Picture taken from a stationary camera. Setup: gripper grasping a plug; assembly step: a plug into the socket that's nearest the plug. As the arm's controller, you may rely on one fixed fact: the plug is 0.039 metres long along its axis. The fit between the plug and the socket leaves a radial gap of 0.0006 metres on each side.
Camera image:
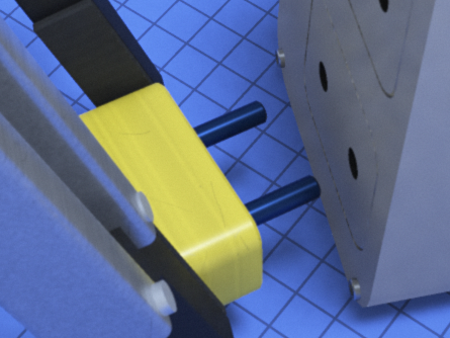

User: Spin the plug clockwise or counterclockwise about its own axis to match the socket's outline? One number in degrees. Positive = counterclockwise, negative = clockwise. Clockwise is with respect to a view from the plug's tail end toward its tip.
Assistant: -3.9

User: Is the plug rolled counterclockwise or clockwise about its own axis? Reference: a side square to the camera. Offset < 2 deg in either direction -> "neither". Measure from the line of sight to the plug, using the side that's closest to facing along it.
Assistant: counterclockwise

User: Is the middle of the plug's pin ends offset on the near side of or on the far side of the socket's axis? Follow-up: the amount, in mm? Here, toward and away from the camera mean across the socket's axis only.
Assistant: far side, 4.8 mm

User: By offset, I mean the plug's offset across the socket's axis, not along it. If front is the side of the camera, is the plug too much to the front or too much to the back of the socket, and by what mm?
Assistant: Too much to the back, 4.8 mm.

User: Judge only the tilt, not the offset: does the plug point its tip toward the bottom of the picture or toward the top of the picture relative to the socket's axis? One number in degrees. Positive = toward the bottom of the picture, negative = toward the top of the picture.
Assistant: -13.4

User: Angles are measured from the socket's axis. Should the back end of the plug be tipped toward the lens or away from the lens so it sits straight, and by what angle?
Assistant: Away from the lens, 7.1°

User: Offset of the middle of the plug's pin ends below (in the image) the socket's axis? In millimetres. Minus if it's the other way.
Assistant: 3.4

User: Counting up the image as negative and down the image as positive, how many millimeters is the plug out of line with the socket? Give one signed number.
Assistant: +3.4 mm
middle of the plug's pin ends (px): (288, 147)
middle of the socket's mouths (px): (337, 119)
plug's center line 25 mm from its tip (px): (162, 203)
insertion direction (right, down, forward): [0.98, -0.16, 0.13]
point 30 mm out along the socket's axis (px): (169, 147)
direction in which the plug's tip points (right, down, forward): [0.89, -0.37, 0.27]
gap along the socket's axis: 8.5 mm
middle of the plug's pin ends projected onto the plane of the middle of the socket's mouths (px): (334, 139)
